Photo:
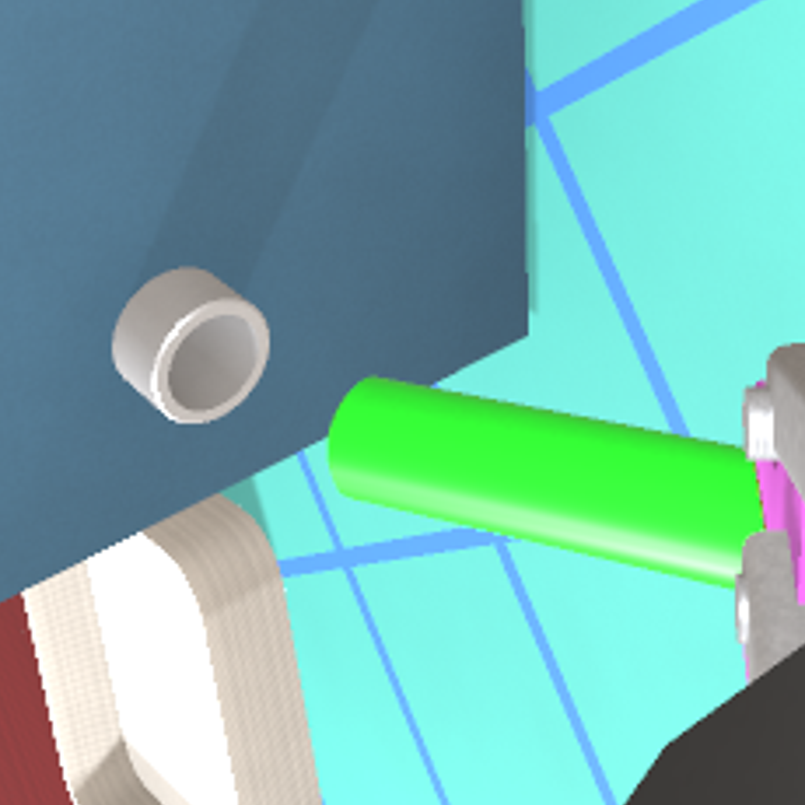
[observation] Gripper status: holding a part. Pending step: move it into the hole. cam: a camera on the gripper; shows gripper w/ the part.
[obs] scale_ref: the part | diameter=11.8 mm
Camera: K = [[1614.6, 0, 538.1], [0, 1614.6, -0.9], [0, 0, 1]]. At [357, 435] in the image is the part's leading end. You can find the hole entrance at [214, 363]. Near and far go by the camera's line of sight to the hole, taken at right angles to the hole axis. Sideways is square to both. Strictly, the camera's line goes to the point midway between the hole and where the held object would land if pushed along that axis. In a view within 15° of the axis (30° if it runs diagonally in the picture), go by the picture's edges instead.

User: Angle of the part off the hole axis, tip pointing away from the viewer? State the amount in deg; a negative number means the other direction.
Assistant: -6
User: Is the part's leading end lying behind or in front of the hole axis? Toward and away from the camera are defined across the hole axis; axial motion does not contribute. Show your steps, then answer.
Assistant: Tip at [357, 435], hole at [214, 363]
Gap along the axis ≈ 35.0 mm
Pushed straight in, it lands at [176, 293]
Its miss has a component of 72.9 px toward the viewer
Scale that way ≈ 6.51 px/mm
Offset = 72.9 / 6.51 = 11.2 mm
So: in front
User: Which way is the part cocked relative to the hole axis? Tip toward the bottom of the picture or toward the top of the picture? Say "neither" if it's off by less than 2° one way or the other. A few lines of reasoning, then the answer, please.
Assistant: Tip at [357, 435]
30 mm back along its center line: [631, 494]
If it were straight, that would be at [562, 596]
The difference has a component of 125.1 px toward the top of the picture
At about 11.79 px/mm, that's 125.1 / 11.79 = 10.6 mm
Its rear end leans asin(10.6 / 30) = 21° that way, so its tip points toward the bottom of the picture
So: down
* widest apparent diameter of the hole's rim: 108 px
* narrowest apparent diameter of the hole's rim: 76 px
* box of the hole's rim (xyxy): [168, 314, 258, 411]
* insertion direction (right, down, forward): [-0.66, -0.27, 0.70]
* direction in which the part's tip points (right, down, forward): [-0.87, -0.04, 0.49]
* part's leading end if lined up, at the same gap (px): [393, 509]
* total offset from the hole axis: 11.7 mm
